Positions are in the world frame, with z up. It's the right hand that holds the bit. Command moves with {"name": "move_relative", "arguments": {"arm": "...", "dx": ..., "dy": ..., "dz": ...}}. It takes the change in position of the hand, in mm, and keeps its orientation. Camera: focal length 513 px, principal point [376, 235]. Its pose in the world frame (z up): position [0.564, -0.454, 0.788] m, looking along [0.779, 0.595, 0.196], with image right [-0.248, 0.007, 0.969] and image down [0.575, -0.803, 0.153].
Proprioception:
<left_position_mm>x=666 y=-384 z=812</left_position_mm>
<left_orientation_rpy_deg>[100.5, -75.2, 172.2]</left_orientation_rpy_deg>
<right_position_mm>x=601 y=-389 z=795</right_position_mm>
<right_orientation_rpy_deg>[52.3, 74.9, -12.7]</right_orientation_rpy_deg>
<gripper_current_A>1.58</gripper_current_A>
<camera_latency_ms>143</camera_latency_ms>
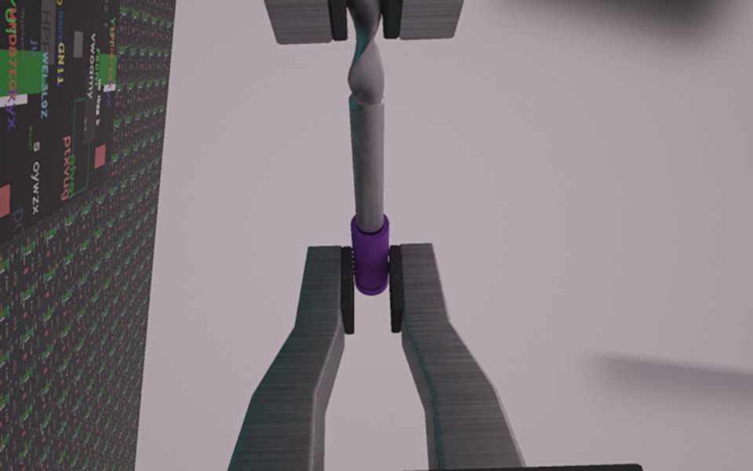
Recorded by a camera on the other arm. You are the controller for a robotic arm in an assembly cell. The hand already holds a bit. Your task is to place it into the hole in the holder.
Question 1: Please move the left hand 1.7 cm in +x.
{"name": "move_relative", "arguments": {"arm": "left", "dx": 17, "dy": 0, "dz": 0}}

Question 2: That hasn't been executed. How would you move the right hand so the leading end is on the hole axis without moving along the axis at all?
{"name": "move_relative", "arguments": {"arm": "right", "dx": 0, "dy": 0, "dz": 0}}
